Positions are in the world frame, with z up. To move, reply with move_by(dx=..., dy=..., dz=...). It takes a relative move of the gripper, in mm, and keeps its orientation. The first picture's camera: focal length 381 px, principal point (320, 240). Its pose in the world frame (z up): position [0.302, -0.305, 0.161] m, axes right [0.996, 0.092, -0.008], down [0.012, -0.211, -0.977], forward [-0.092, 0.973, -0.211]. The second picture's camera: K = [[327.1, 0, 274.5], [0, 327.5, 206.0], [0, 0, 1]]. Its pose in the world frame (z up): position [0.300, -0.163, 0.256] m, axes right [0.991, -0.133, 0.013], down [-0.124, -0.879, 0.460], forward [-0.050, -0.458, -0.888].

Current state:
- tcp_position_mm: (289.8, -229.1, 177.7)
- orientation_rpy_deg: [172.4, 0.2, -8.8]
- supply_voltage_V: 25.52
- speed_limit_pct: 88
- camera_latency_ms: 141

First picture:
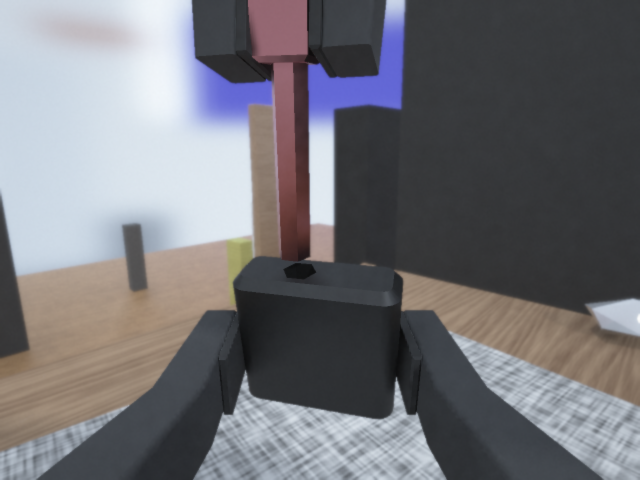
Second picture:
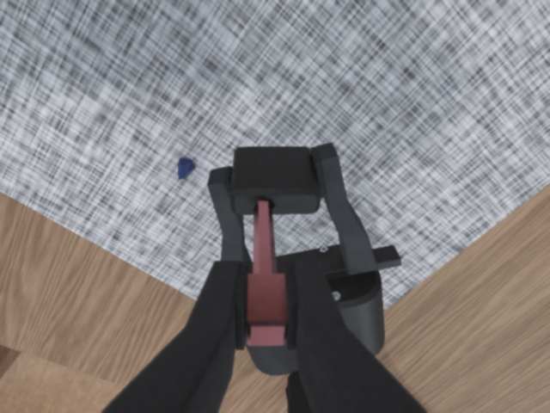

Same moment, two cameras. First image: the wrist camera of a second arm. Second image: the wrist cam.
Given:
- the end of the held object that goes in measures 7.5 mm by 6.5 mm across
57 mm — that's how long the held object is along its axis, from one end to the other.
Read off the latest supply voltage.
25.52 V
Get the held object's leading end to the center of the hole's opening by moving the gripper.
move_by(dx=1.2, dy=-0.9, dz=-3.4)
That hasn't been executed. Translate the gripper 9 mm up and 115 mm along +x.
move_by(dx=115.0, dy=0.0, dz=9.0)
